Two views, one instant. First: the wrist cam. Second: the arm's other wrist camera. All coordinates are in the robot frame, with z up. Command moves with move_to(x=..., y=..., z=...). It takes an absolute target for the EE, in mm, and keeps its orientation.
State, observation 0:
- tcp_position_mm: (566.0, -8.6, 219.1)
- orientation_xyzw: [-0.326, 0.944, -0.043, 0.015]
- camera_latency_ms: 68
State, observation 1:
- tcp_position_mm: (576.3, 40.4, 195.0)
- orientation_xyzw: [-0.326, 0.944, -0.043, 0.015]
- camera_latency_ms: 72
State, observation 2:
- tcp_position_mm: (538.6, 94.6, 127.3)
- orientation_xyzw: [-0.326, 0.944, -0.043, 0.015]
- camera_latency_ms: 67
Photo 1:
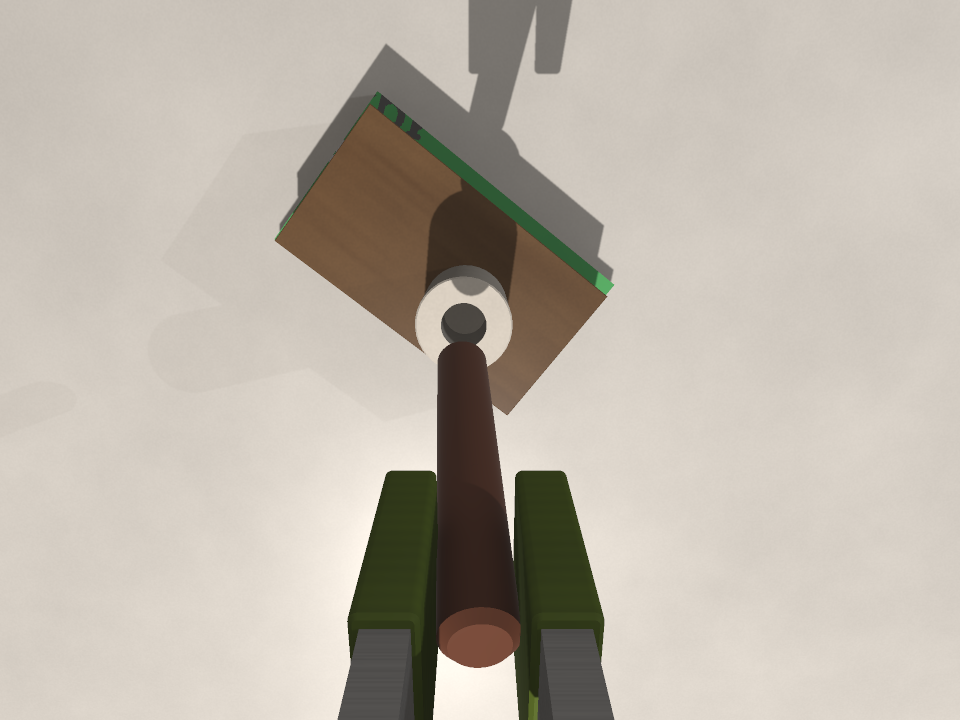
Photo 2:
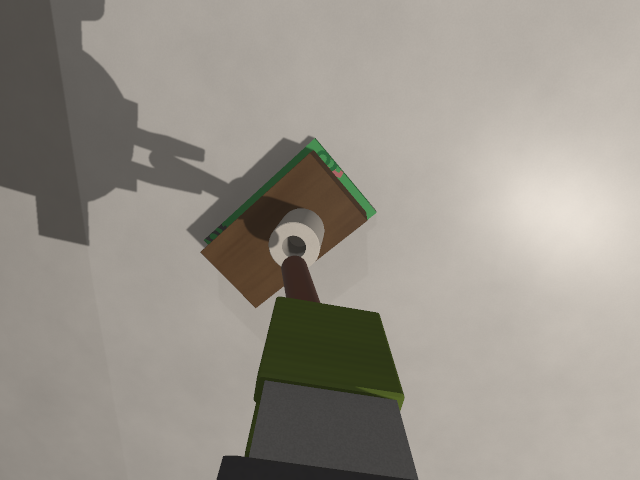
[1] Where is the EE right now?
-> (538.6, 94.6, 127.3)

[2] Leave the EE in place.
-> move_to(x=538.6, y=94.6, z=127.3)

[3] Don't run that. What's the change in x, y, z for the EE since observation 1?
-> (-37.7, 54.2, -67.7)

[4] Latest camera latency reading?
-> 67 ms
